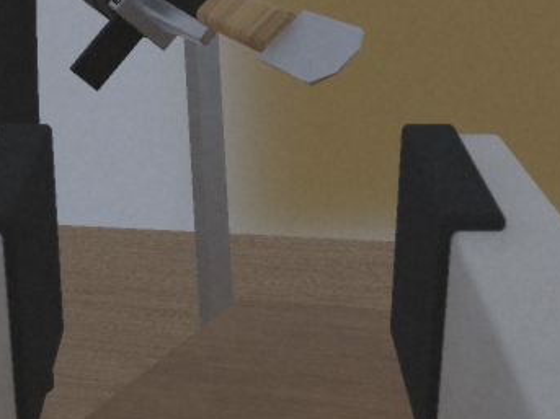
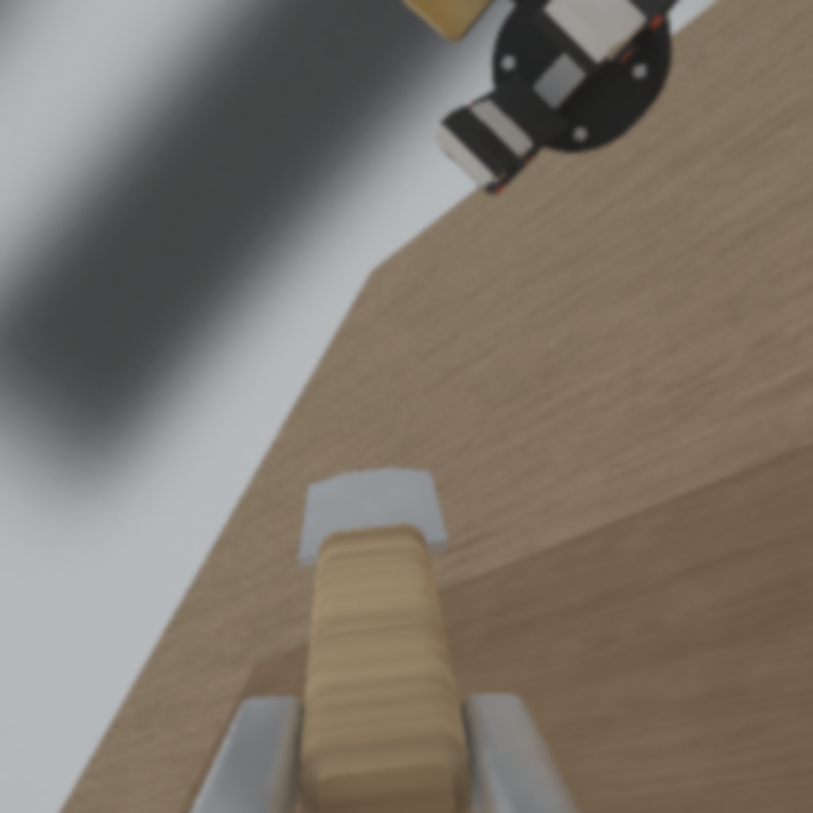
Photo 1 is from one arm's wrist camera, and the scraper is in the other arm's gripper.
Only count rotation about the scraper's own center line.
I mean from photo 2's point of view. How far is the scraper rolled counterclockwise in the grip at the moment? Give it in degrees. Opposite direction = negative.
+6.0
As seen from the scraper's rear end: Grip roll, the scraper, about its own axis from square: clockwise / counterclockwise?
counterclockwise
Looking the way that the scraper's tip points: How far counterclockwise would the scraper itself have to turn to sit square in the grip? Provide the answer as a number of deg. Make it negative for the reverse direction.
-6.0
